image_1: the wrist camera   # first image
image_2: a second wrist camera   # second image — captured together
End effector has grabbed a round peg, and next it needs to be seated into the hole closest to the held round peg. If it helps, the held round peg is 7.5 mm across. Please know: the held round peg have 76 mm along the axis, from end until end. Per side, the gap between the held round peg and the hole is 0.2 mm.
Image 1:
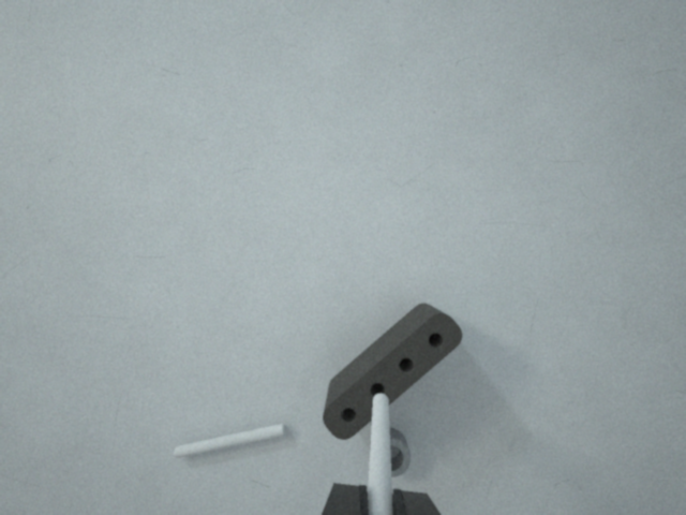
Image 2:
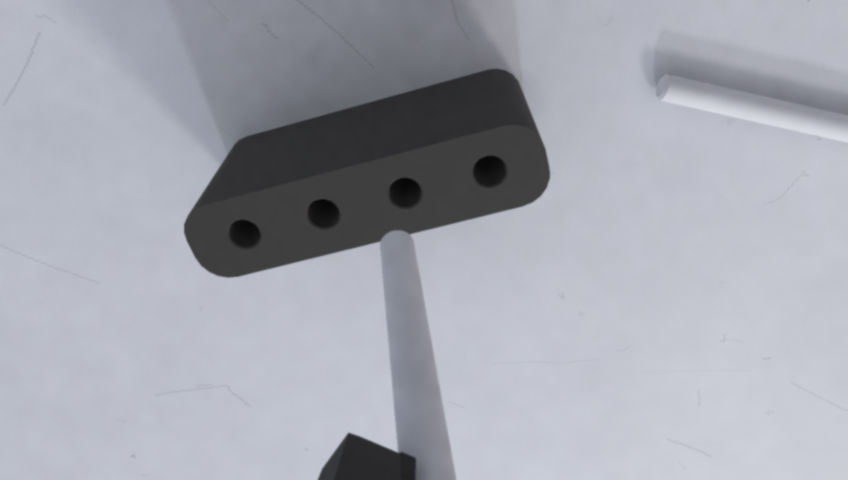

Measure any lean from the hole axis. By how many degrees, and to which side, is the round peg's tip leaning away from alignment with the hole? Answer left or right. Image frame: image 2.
5.7 degrees, left
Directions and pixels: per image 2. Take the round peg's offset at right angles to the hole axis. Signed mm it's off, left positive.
1.1 mm
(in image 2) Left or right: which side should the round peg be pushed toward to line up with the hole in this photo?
right
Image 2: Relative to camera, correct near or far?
Near
